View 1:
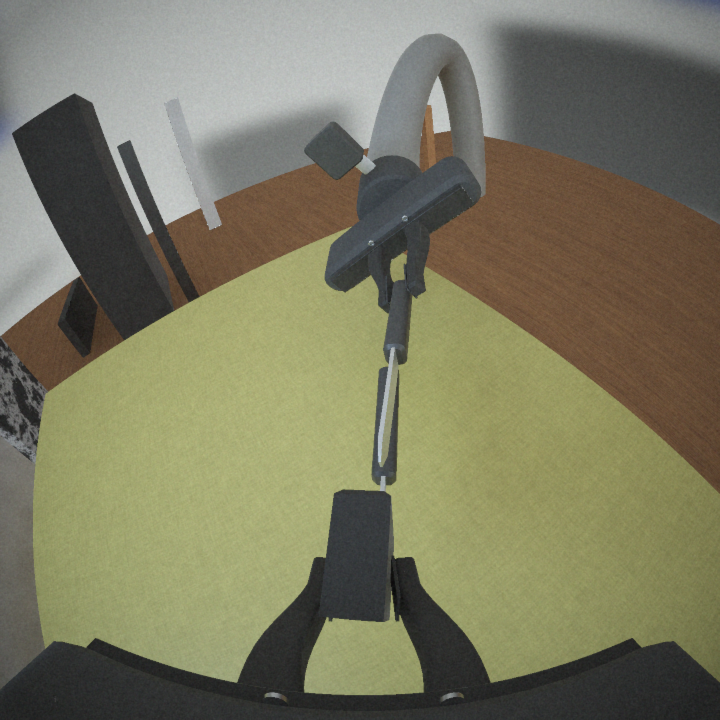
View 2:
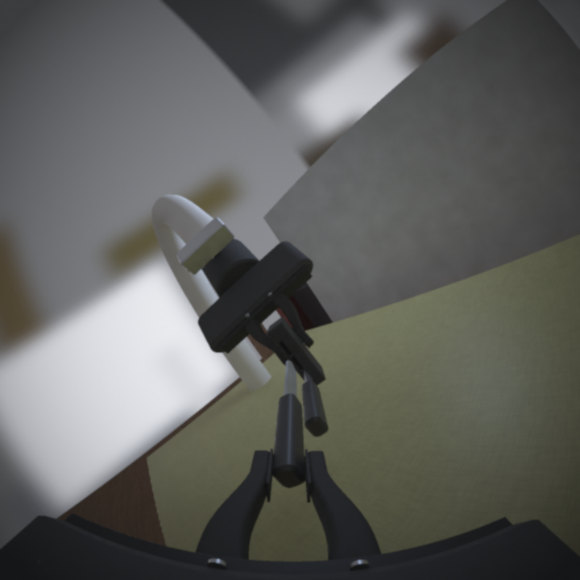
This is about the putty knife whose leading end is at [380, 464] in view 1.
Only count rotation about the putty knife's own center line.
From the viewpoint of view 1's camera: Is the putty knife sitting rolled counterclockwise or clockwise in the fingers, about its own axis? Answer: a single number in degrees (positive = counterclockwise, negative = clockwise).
-30.3
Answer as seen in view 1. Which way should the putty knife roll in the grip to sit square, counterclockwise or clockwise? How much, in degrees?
30.3 deg counterclockwise
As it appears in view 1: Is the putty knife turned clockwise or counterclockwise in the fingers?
Clockwise
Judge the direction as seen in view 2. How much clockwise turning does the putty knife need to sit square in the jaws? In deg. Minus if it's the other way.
30.3
